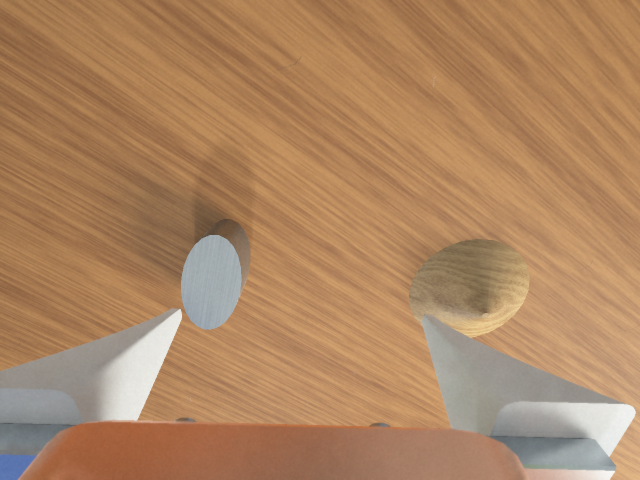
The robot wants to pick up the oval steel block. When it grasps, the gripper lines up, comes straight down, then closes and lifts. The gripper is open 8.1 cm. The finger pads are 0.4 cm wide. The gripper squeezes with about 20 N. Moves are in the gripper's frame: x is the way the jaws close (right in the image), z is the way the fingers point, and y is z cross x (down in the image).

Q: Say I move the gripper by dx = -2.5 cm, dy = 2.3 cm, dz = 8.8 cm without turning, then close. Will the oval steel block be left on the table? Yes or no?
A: Yes

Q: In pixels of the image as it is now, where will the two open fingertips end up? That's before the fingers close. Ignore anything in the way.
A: [206, 255] and [336, 258]

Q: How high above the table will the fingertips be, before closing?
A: 1.1 cm
